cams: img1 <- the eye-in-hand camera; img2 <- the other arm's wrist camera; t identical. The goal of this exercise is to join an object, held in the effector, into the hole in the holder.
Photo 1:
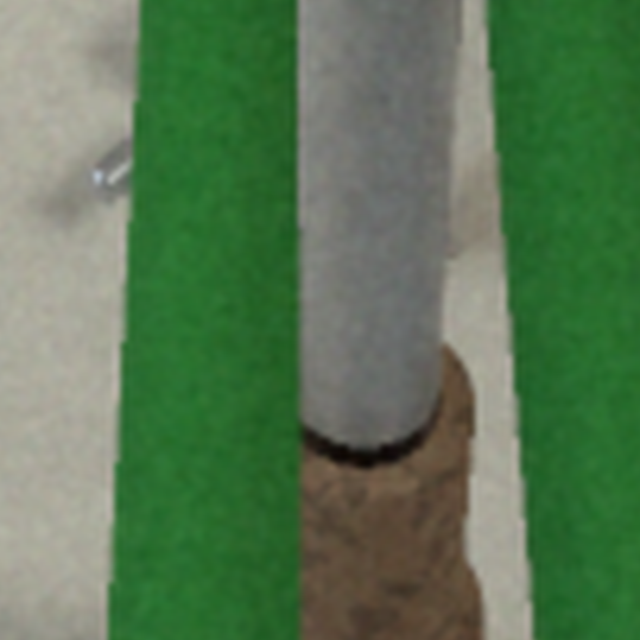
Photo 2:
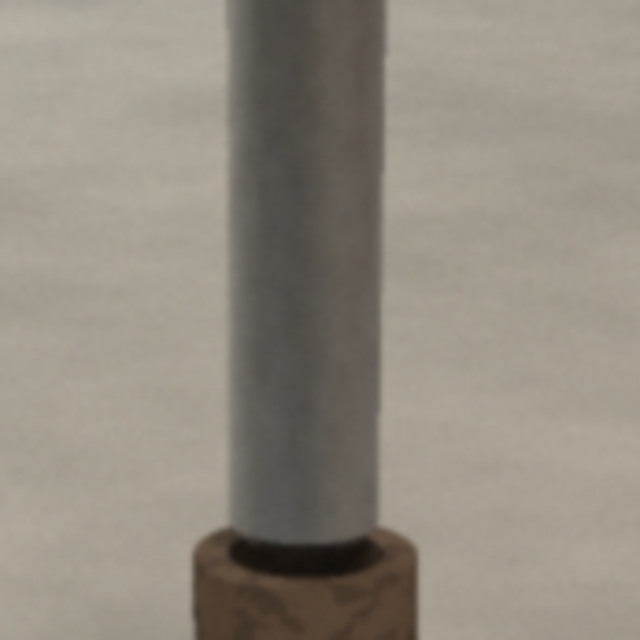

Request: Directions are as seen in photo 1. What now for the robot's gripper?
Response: It's lined up and straight, so guide it straight in.
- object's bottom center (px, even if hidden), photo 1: [362, 392]
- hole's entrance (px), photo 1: [362, 401]
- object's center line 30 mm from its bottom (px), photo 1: [372, 97]
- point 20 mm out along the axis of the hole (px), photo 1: [368, 215]
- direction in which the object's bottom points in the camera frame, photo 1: [0.00, 0.75, 0.67]
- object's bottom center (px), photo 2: [303, 534]
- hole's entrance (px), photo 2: [306, 552]
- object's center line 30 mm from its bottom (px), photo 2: [306, 103]
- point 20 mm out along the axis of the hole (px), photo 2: [306, 272]
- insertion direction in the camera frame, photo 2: [-0.03, 0.92, 0.40]
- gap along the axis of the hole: 1.4 mm
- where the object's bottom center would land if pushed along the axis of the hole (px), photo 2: [303, 553]
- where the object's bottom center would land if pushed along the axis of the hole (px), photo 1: [362, 404]
